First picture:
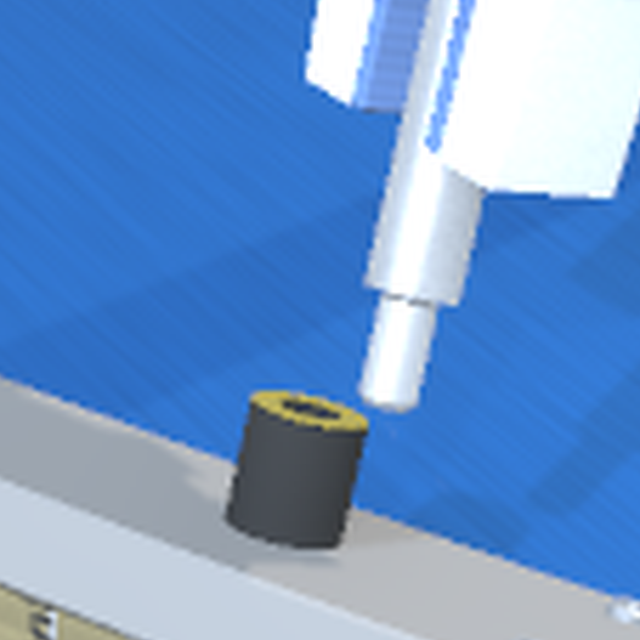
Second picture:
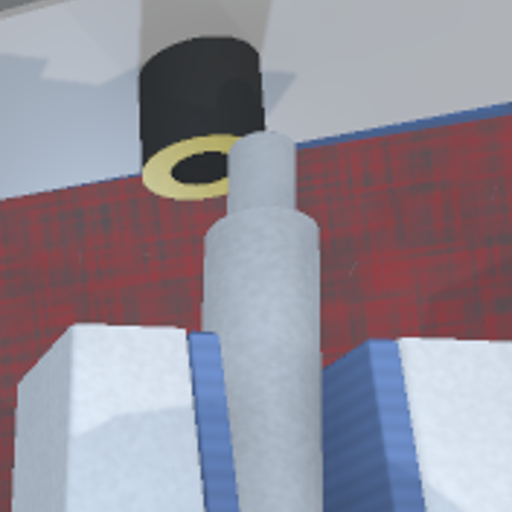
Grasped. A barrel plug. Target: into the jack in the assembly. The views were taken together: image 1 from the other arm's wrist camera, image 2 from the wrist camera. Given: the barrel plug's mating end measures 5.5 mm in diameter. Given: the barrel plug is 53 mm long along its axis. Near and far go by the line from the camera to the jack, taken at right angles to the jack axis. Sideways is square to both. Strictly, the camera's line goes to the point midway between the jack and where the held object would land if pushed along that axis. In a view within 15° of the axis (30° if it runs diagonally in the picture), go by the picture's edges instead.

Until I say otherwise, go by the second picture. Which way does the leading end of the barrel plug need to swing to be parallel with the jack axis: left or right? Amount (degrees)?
left, 4°
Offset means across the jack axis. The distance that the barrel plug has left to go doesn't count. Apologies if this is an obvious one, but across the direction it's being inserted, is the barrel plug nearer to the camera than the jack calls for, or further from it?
nearer
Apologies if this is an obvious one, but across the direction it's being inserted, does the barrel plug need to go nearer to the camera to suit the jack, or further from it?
further
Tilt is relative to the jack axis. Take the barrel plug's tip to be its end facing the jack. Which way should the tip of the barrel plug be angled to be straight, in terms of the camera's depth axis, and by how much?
Toward the camera, 6°
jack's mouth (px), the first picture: [310, 409]
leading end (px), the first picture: [385, 407]
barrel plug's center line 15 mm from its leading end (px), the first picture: [420, 253]
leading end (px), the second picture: [261, 144]
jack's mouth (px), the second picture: [203, 168]
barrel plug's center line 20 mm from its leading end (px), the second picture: [259, 319]
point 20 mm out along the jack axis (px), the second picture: [214, 344]
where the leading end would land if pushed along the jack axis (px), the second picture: [260, 131]
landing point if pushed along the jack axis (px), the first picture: [382, 422]
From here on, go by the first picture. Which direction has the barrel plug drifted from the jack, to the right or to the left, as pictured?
It has drifted to the right.
